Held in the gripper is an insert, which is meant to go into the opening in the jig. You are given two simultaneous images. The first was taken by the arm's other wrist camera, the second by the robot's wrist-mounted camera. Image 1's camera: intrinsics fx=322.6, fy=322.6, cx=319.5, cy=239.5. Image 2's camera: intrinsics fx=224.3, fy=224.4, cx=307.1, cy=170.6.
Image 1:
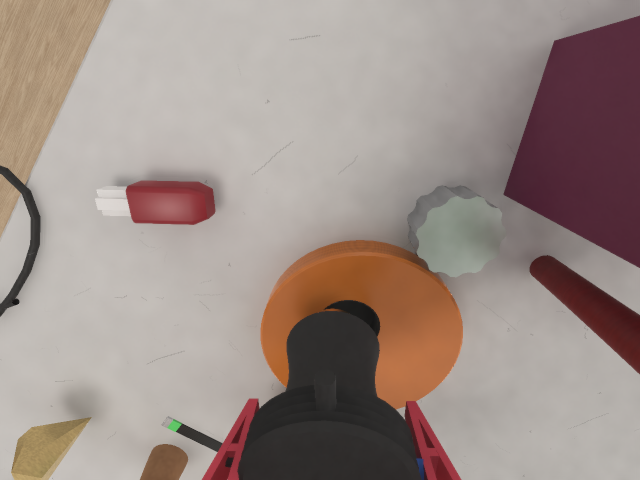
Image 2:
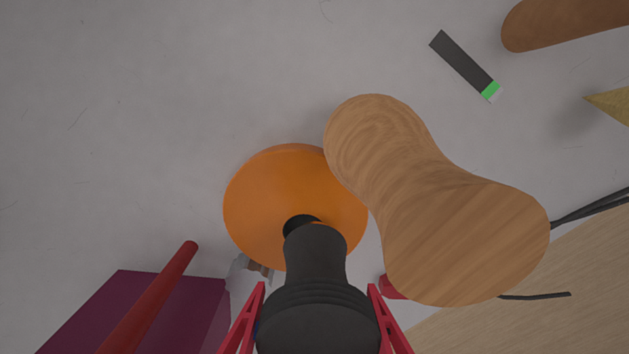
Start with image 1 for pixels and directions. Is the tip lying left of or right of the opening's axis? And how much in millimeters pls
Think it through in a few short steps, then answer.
Tip at (333, 332), opening at (348, 326)
Gap along the axis ≈ 4.6 mm
Pushed straight in, it lands at (333, 325)
Its miss has a component of 15.0 px left
Scale that way ≈ 2.1 px/mm
Offset = 15.0 / 2.1 = 7.1 mm
Answer: left, 7.1 mm
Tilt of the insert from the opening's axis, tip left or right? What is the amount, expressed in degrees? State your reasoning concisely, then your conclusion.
Tip at (333, 332)
50 mm back along its center line: (329, 432)
If it were straight, that would be at (331, 433)
The difference has a component of 2.1 px left
At about 3.11 px/mm, that's 2.1 / 3.11 = 0.7 mm
Its back end leans asin(0.7 / 50) = 1° that way, so its tip points right
Answer: right, 1°
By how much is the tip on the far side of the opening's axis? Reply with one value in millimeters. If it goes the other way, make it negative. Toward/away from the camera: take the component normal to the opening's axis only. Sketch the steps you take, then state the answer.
Image 1: tip at (333, 332), opening at (348, 326)
Image 2: tip at (314, 237), opening at (304, 232)
Let g be the gap along the axis, d the offset away from image 1's camera, and s the offset to the right in image 1
s ≈ -7.1 mm
In image 1 it looks 2.1 mm out along the axis: 0.61 g + 0.79 d + 0.03 s = 2.1
In image 2 it looks 2.8 mm out along the axis: 0.62 g - 0.78 d + 0.07 s = 2.8
Solving: g = 4.6 mm, d = -0.6 mm
Answer: -0.6
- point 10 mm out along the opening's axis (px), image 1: (349, 341)
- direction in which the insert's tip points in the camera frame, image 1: [0.06, -0.38, 0.92]
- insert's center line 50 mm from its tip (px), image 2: (317, 308)
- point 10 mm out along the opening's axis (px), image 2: (303, 242)
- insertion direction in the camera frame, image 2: [0.02, -0.39, 0.92]
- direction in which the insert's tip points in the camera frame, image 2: [0.01, -0.40, 0.92]
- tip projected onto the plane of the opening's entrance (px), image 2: (314, 232)
